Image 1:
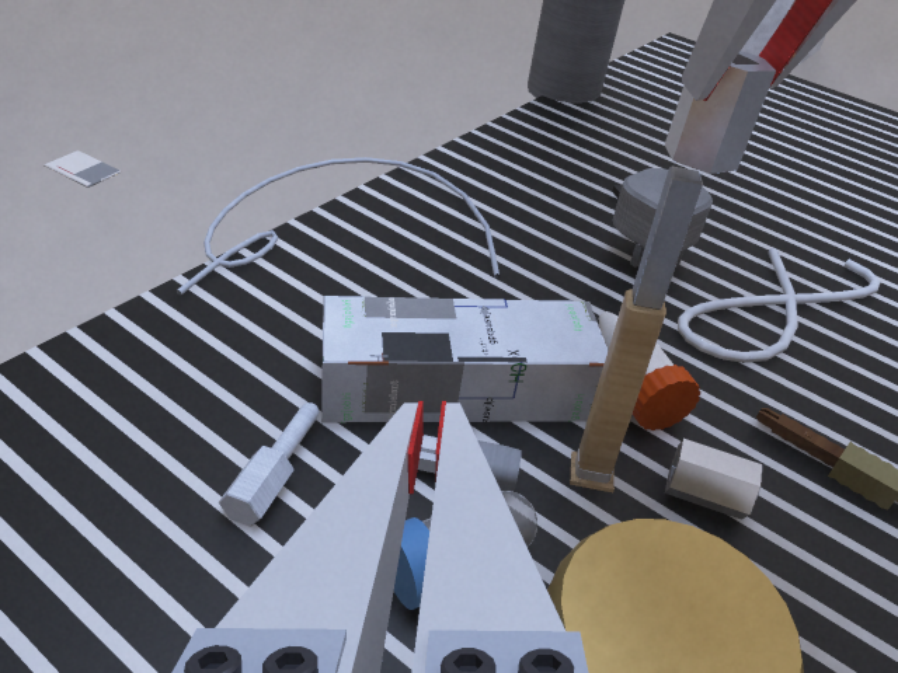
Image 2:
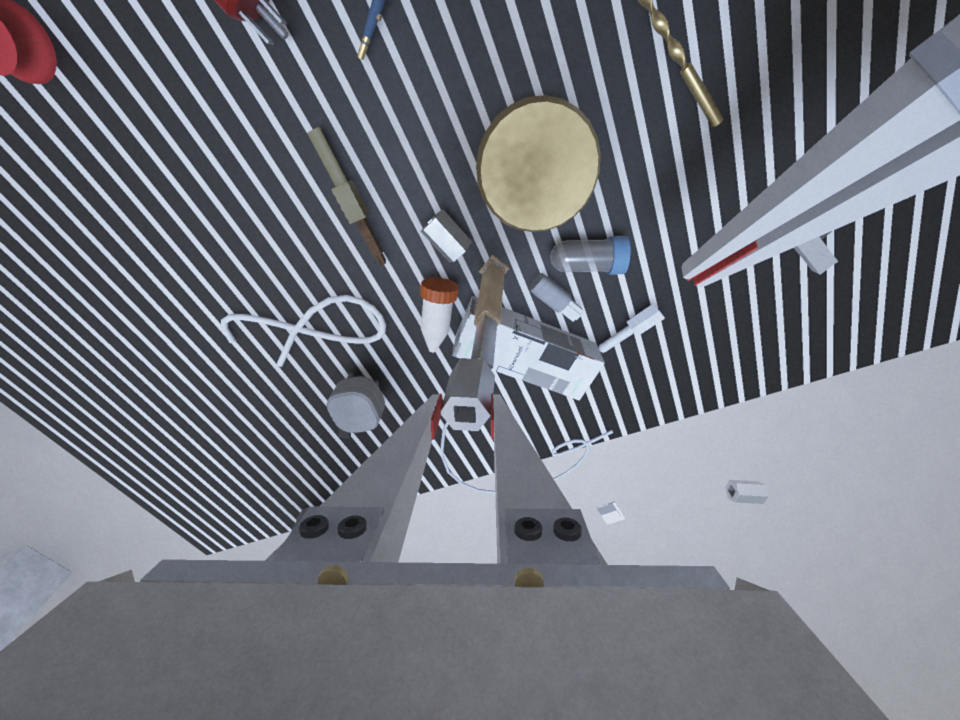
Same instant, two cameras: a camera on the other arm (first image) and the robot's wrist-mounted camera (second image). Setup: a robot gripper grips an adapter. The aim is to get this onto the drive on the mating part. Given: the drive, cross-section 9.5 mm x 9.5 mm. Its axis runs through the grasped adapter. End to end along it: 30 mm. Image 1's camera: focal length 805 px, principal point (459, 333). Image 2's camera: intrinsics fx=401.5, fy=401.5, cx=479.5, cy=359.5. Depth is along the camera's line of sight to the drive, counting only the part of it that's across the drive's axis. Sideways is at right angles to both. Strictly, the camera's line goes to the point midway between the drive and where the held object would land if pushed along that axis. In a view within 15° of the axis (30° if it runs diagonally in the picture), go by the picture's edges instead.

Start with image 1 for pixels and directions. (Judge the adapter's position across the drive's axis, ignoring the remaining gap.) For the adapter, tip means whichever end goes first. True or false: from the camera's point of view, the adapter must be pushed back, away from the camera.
False
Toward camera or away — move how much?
3.1 mm toward the camera.
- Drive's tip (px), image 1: (686, 173)
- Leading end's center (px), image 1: (699, 158)
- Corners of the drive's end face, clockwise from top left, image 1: (672, 166), (698, 170), (701, 181), (674, 176)
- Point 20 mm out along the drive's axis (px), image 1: (706, 109)
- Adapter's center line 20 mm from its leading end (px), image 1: (723, 93)
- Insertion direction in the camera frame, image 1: [-0.13, 0.81, 0.58]
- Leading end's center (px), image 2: (472, 374)
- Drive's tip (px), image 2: (481, 368)
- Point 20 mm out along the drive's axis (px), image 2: (477, 394)
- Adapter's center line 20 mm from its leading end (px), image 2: (467, 399)
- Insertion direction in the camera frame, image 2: [0.08, -0.59, 0.81]
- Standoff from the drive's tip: 4.5 mm
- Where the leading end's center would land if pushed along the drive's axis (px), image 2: (473, 368)
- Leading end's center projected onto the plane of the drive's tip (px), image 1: (695, 172)
